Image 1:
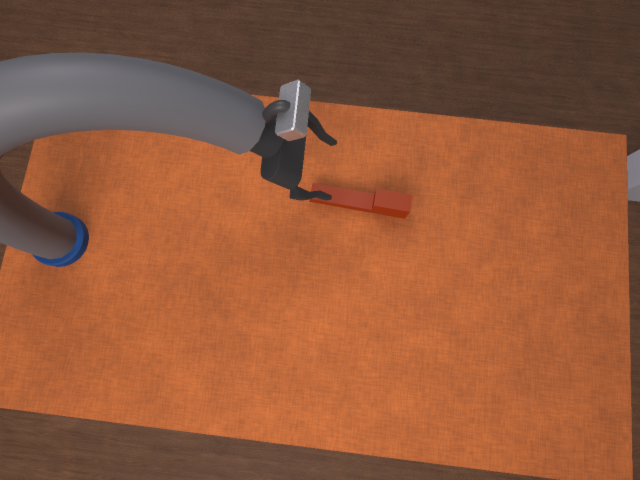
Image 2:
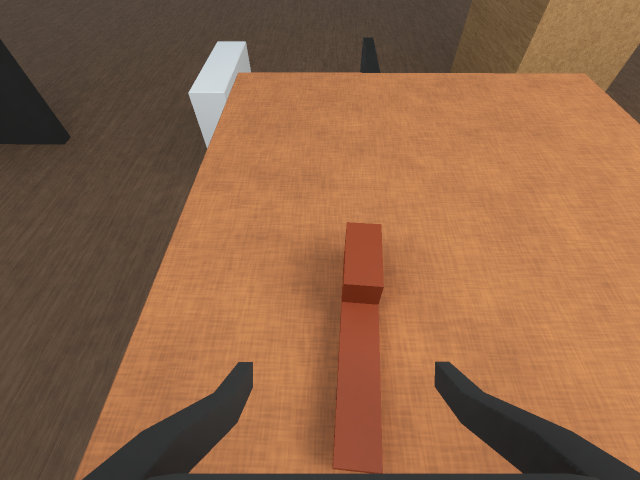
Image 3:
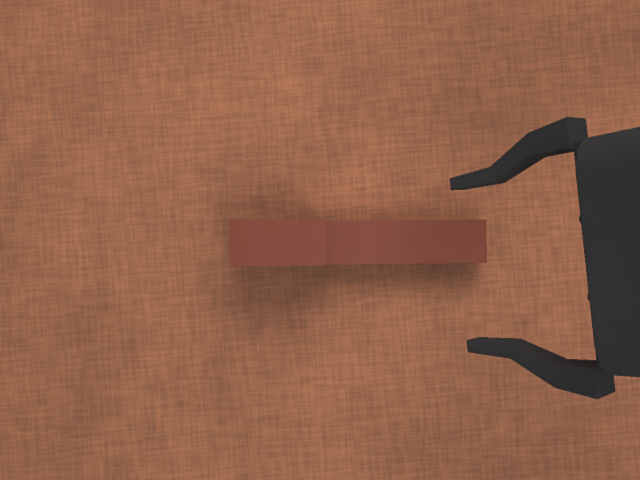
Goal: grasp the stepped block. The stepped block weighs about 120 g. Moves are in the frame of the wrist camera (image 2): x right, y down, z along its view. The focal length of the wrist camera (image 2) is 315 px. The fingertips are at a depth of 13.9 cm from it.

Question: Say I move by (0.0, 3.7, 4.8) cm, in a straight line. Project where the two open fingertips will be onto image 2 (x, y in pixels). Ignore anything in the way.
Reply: (270, 403) and (406, 403)

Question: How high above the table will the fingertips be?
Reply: 3.4 cm

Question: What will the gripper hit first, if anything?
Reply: Nothing

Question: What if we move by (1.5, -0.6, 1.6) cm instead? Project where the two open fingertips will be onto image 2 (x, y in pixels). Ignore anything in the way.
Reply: (289, 349) and (453, 349)

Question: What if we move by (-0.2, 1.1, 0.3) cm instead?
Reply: (250, 397) and (428, 397)
